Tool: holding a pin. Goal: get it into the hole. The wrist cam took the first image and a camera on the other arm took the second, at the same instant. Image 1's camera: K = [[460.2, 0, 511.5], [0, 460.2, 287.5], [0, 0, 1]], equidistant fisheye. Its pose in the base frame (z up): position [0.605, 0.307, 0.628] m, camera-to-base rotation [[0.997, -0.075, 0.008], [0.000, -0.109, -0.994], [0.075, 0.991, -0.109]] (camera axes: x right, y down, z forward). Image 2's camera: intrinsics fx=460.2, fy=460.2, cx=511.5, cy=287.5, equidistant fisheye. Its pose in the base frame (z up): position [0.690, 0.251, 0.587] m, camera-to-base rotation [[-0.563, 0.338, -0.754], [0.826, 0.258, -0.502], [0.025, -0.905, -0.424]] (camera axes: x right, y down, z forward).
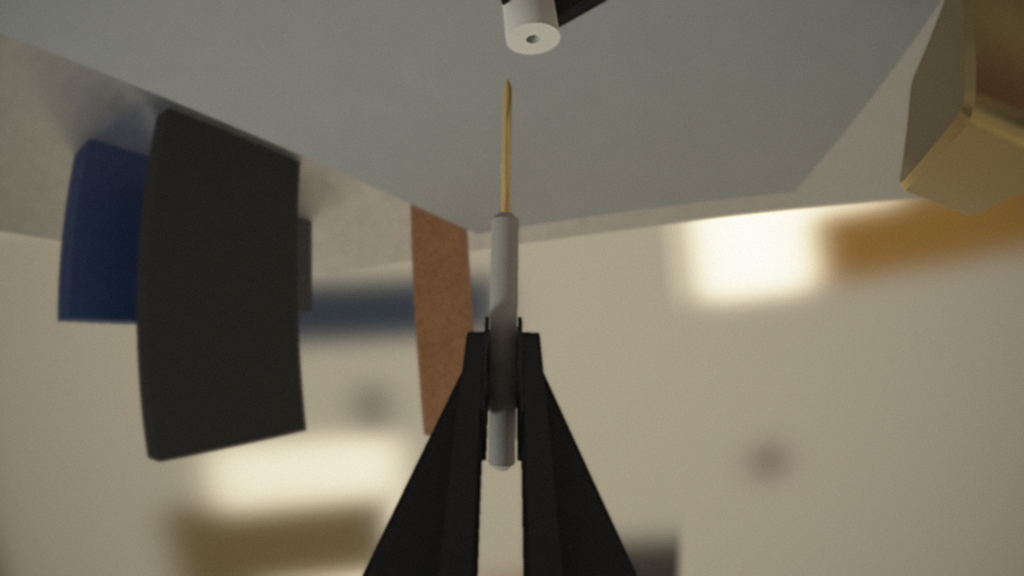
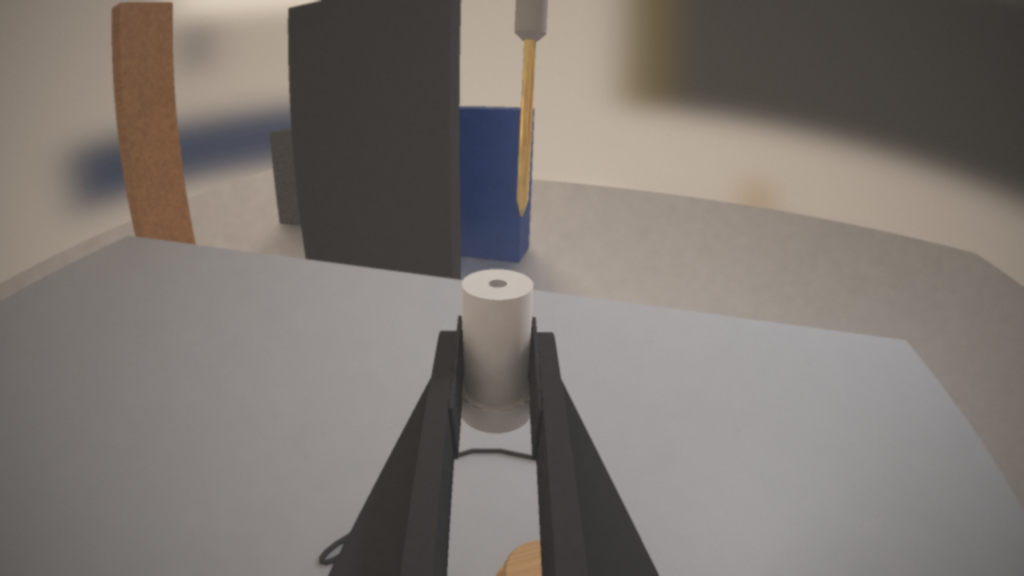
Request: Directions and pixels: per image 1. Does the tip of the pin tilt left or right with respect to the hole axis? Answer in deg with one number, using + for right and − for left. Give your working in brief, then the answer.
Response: Tip at (507, 78)
50 mm back along its center line: (504, 261)
If it were straight, that would be at (524, 259)
The difference has a component of 20.3 px left
At about 4.17 px/mm, that's 20.3 / 4.17 = 4.9 mm
Its rear end leans asin(4.9 / 50) = 6° that way, so its tip points right
Answer: 6

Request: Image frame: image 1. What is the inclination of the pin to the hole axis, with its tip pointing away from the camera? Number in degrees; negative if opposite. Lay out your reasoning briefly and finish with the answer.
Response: Tip at (507, 78)
50 mm back along its center line: (504, 261)
If it were straight, that would be at (524, 259)
The difference has a component of 1.5 px away from the camera
At about 0.77 px/mm, that's 1.5 / 0.77 = 1.9 mm
Its rear end leans asin(1.9 / 50) = 2° that way, so its tip points toward the camera
Answer: -2

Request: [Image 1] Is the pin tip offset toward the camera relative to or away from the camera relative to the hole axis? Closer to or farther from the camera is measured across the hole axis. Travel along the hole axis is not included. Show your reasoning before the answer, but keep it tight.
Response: Image 1: tip at (507, 78), hole at (533, 39)
Image 2: tip at (521, 216), hole at (497, 283)
Let g be the gap along the axis, d the offset away from image 1's camera, and s the offset to the right in image 1
s ≈ -8.1 mm
In image 1 it looks 9.8 mm out along the axis: 0.8 g + 0.61 d + 0.02 s = 9.8
In image 2 it looks 4.9 mm across the axis (right is positive): -0.86 d - 0.52 s = 4.9
Solving: g = 13.1 mm, d = -0.8 mm
Answer: Toward
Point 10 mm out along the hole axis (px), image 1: (536, 67)
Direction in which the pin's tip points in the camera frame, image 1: [0.01, -1.00, 0.07]
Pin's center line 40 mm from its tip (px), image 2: (530, 32)
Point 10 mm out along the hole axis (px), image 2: (498, 239)
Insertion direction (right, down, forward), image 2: [-0.03, 0.90, 0.43]
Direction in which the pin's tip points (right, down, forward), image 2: [-0.04, 0.94, 0.34]
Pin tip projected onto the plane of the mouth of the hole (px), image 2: (519, 271)
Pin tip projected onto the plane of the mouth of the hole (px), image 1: (504, 40)

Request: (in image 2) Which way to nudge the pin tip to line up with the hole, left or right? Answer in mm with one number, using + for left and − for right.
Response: 4.8

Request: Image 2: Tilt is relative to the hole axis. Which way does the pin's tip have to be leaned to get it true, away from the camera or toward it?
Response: Away
